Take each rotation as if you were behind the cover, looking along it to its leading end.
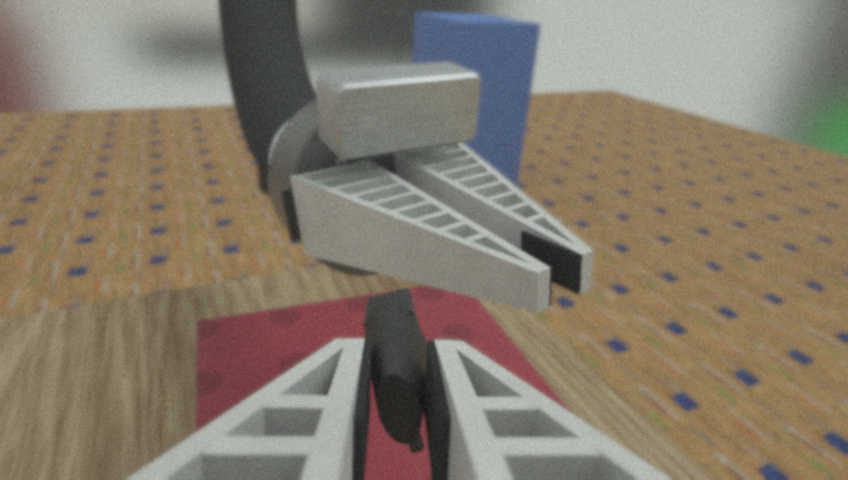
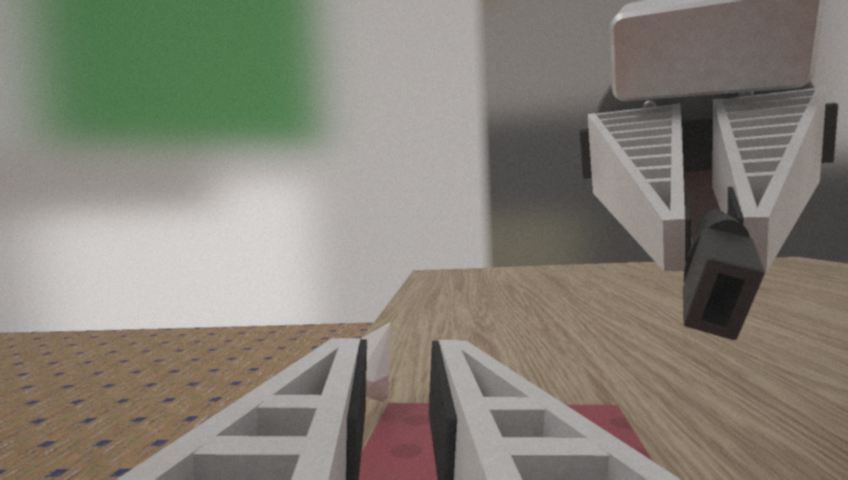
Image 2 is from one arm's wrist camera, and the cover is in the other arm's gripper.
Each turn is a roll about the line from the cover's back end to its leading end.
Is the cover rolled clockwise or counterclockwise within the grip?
Counterclockwise
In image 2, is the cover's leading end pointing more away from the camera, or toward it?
Toward
